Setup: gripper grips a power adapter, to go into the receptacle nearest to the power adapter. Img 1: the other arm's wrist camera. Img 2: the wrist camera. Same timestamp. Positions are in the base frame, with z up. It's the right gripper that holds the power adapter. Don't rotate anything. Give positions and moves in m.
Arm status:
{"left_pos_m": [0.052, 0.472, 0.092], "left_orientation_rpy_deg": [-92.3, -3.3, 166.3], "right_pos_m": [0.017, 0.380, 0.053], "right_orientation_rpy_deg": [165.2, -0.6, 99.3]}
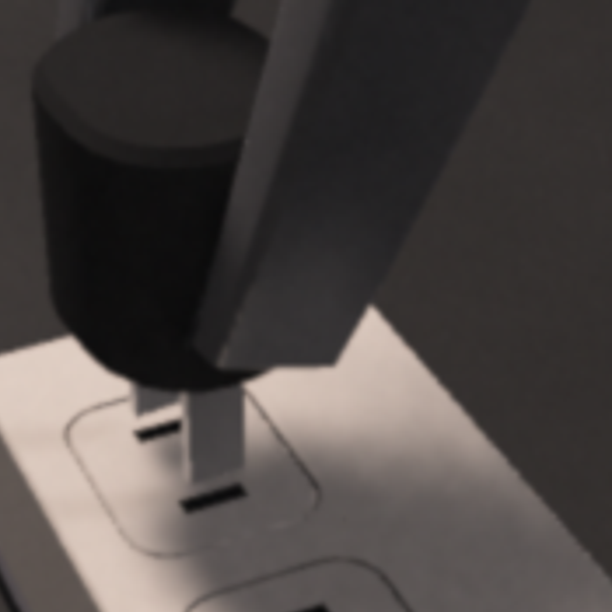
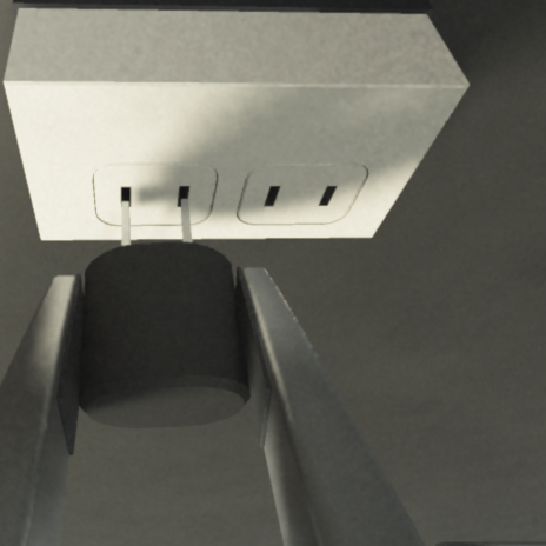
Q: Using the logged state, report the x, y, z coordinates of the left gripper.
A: [0.052, 0.472, 0.092]

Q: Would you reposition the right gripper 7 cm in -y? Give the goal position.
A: [0.017, 0.310, 0.053]
